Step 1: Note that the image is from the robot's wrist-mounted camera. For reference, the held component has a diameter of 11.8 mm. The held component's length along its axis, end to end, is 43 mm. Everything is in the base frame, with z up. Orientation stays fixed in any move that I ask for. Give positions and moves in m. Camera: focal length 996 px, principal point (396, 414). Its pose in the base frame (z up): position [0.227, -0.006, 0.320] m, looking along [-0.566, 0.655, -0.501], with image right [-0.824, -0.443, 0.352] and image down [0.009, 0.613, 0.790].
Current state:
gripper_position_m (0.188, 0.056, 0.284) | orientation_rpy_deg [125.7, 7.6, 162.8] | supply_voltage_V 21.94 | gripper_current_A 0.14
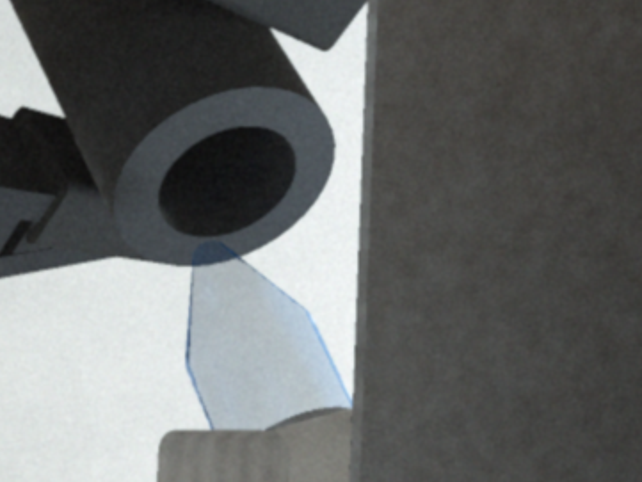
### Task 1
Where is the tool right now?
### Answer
(0.188, 0.056, 0.284)
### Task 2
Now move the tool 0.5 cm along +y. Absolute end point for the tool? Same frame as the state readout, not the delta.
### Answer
(0.188, 0.061, 0.284)
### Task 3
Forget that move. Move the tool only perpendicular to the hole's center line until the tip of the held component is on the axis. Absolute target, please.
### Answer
(0.185, 0.053, 0.284)
